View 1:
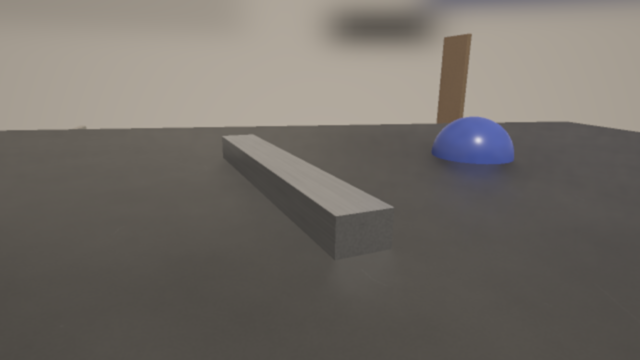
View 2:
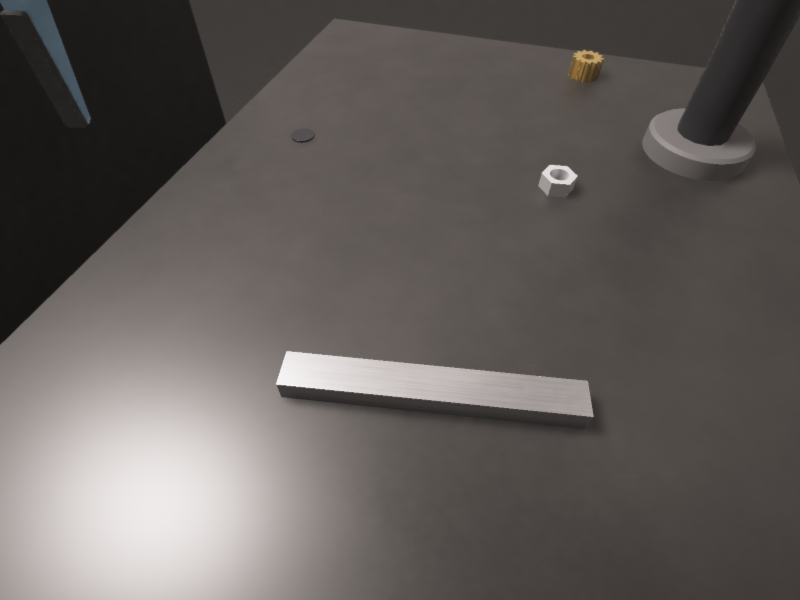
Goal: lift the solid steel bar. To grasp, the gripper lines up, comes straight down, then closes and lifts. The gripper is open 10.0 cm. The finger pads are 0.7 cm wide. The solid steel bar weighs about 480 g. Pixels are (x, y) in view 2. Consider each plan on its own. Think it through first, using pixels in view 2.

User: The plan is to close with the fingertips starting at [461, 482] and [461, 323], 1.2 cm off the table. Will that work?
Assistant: Way in: clear.
The fingers overlap it by 0.3 cm from their tips.
Width at the pads: 2.2 cm
Once gripped, the pads press on it head-on.
Weight: about 480 g
Center of mass: [431, 389], 1.7 cm horizontally from the middle of where it's gripped
The pads can hold that.
Answer: Yes

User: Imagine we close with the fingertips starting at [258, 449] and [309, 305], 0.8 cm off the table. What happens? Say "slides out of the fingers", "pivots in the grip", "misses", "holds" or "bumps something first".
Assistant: Way in: clear.
The fingers overlap it by 0.8 cm from their tips.
Width at the pads: 2.2 cm
Once gripped, the pads press on it head-on.
Weight: about 480 g
Center of mass: [431, 389], 8.7 cm horizontally from the middle of where it's gripped
That's more twist than the pads can resist.
Answer: pivots in the grip

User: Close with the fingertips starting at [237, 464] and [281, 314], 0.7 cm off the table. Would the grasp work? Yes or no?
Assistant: Way in: clear.
Between the pads: nothing. They close 0.8 cm to the side of it.
Answer: No

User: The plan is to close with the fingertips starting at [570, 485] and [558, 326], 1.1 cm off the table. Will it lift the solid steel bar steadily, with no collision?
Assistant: Way in: clear.
The fingers overlap it by 0.4 cm from their tips.
Width at the pads: 2.2 cm
Once gripped, the pads press on it head-on.
Weight: about 480 g
Center of mass: [431, 389], 7.5 cm horizontally from the middle of where it's gripped
That's more twist than the pads can resist.
Answer: No.

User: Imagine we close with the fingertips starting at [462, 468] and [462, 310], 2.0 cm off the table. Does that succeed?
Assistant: Way in: clear.
Between the pads: nothing. They close 0.4 cm short of it.
Answer: No
